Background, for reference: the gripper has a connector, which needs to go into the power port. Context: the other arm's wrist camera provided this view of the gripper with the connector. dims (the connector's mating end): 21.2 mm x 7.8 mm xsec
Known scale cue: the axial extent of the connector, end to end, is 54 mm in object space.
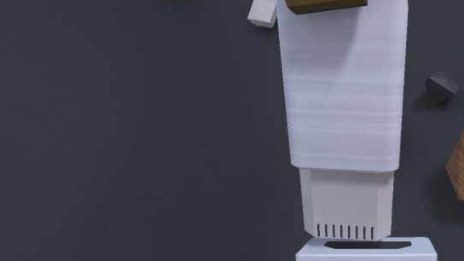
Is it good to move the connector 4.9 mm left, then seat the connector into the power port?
No. That move goes the wrong way. Tilt the connector's back end 20° to the far side, pivoting on its tip. Twist it 2° counterclockwise, as seen from its back end. Shift the connector 4.9 mm right. Then slide it straight in.
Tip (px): x=347, y=231
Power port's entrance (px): x=367, y=245
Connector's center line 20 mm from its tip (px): x=346, y=153
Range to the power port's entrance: 9.4 cm
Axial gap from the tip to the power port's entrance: 3.5 mm
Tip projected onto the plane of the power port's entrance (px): x=348, y=245
